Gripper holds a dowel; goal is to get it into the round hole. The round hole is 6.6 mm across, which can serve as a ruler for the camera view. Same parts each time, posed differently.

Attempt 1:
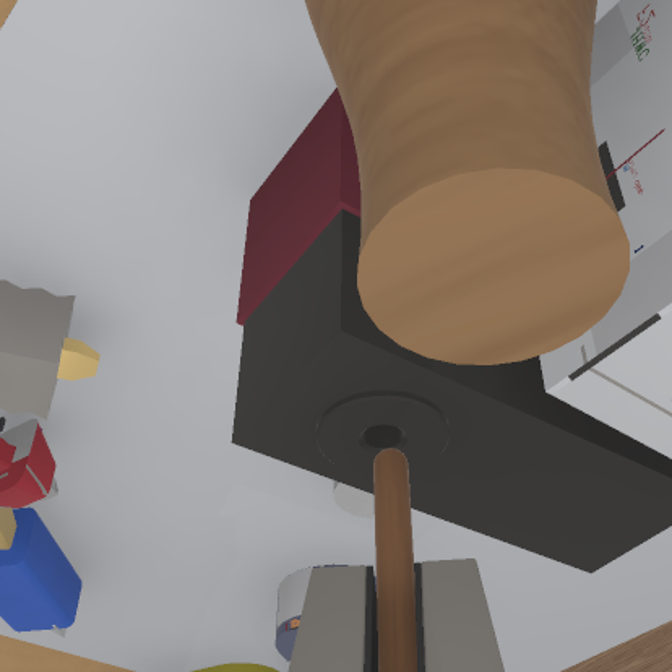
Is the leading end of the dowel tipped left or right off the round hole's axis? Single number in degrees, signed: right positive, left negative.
0

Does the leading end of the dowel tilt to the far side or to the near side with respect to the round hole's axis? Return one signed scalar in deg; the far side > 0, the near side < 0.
3
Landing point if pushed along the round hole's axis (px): (389, 436)
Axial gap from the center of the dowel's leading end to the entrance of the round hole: 3.0 mm

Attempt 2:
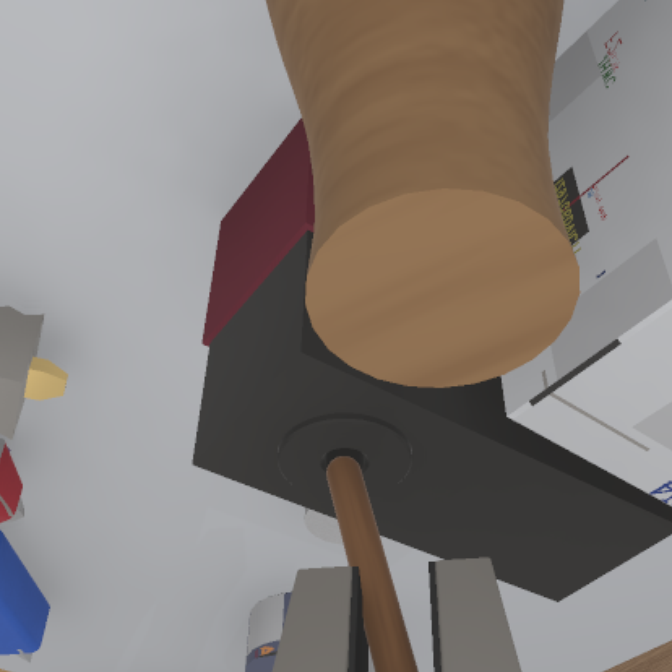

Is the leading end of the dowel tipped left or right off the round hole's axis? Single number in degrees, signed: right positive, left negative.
-12

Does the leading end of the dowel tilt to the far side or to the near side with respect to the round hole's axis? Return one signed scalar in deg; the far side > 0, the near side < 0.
4
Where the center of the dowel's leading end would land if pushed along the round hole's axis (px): (340, 459)
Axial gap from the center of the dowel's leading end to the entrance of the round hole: 0.3 mm

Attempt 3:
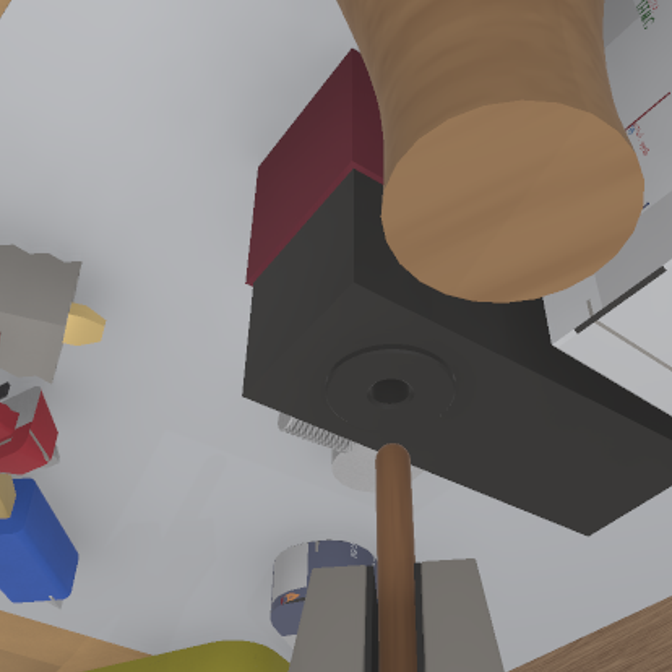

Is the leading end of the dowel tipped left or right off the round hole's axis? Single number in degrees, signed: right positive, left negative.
0

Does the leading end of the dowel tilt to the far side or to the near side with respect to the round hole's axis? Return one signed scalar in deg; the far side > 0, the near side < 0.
0
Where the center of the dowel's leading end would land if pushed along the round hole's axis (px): (390, 394)
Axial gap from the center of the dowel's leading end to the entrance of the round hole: 10.5 mm

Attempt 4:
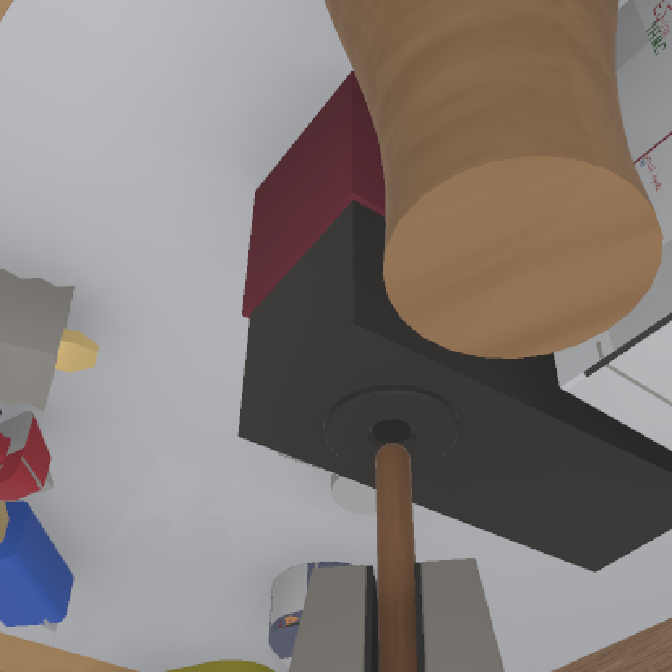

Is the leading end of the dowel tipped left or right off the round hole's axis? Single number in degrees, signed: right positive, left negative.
0

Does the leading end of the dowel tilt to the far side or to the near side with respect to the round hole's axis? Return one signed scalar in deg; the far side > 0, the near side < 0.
0
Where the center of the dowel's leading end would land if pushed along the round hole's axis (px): (391, 434)
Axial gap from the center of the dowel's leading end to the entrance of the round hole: 2.3 mm

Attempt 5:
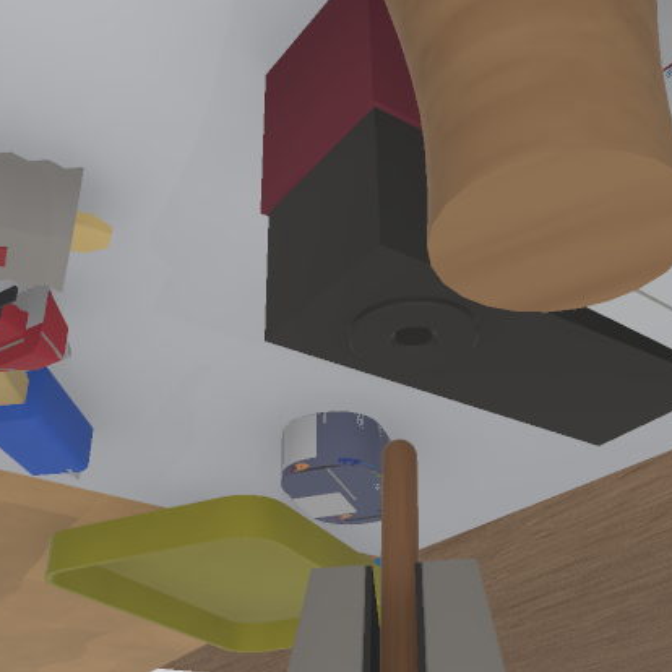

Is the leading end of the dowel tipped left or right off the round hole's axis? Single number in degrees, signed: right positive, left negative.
2

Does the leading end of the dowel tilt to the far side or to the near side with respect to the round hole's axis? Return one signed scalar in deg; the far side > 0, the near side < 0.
9
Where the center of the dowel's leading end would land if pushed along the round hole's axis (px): (394, 344)
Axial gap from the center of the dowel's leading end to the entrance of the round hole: 17.6 mm

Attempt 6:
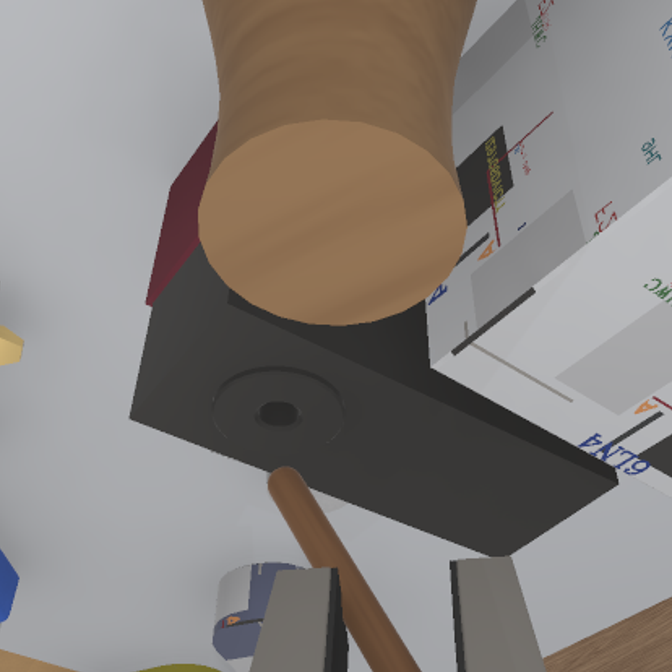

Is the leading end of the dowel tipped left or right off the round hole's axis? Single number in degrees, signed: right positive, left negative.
-27

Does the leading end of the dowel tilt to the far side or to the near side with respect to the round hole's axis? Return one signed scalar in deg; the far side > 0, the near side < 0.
6
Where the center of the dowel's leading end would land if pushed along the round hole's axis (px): (281, 422)
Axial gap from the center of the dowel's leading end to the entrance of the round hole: 9.8 mm

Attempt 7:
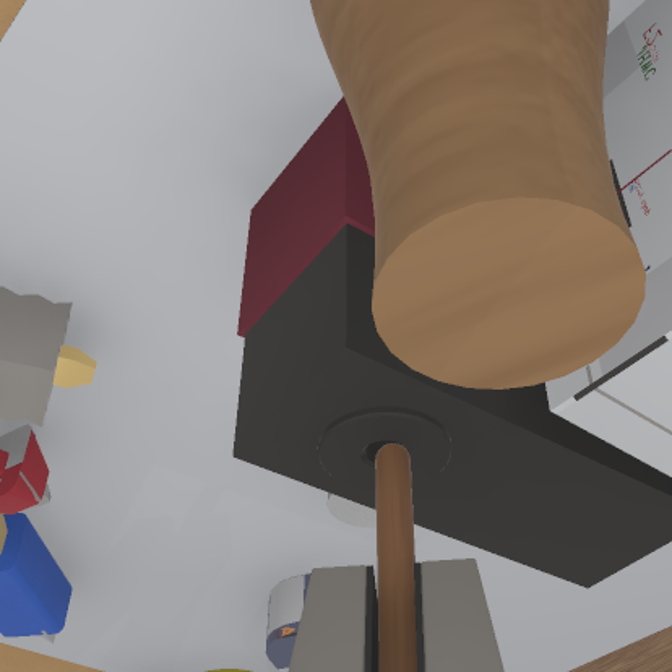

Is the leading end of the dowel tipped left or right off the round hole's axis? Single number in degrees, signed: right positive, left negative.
0

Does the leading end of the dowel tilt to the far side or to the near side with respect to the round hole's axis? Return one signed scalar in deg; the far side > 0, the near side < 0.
0
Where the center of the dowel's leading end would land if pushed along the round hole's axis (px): (392, 442)
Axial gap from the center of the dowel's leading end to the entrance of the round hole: 0.9 mm

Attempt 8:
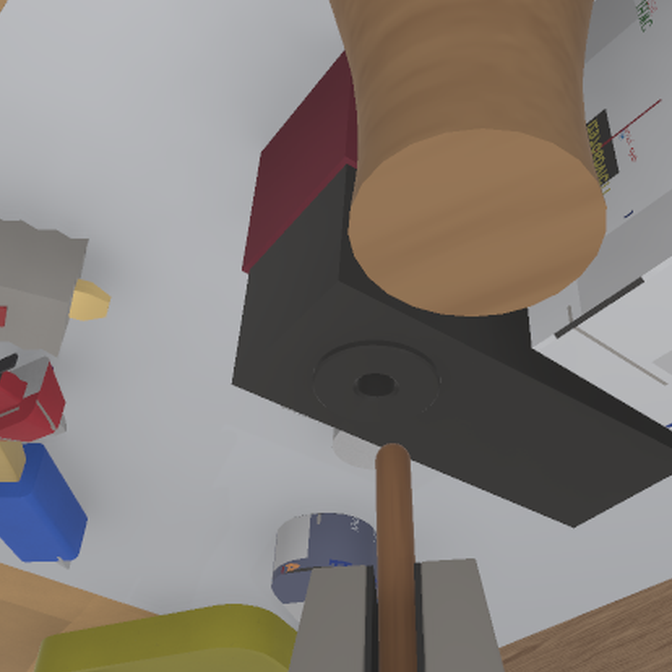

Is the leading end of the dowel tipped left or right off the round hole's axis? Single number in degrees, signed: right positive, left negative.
-2

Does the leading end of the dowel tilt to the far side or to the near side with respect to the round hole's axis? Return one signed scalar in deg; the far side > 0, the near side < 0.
2
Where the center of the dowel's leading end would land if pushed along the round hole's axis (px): (393, 380)
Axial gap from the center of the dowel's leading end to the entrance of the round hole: 13.1 mm
